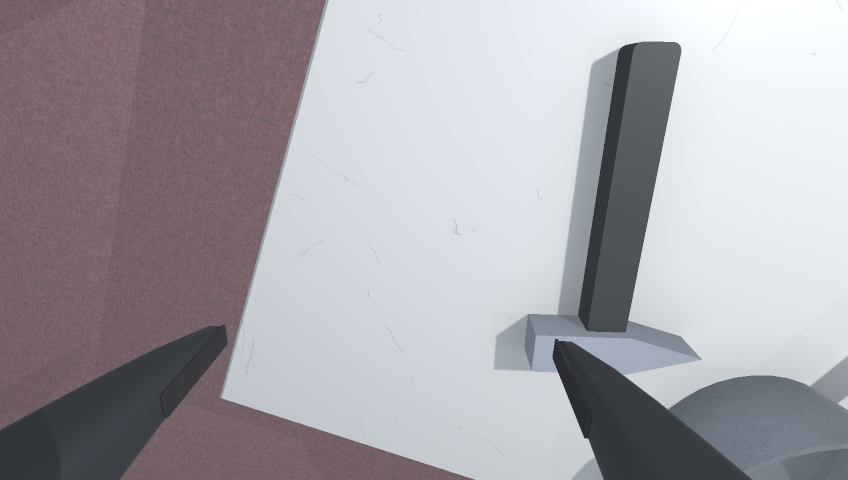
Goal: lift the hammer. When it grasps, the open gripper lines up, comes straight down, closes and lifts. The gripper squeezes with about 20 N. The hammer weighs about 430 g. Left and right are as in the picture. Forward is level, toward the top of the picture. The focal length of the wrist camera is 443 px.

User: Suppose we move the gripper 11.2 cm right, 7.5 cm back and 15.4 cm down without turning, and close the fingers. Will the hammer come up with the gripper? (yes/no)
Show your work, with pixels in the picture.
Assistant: Open fingertips: (539, 308) and (666, 313)
Their height above the table: 0.9 cm
Way in: clear.
The fingers overlap it by 1.0 cm from their tips.
Width at the pads: 2.2 cm
Once gripped, the pads press on it head-on.
Weight: about 430 g
Center of mass: (596, 331), 1.3 cm horizontally from the middle of where it's gripped
The pads can hold that.
Answer: yes

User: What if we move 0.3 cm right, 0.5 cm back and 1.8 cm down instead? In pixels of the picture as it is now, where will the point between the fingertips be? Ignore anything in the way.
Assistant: (408, 322)

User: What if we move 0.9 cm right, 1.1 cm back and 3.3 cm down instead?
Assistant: (430, 313)

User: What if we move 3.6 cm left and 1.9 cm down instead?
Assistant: (268, 301)

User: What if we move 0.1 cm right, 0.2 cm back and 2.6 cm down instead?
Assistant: (402, 298)
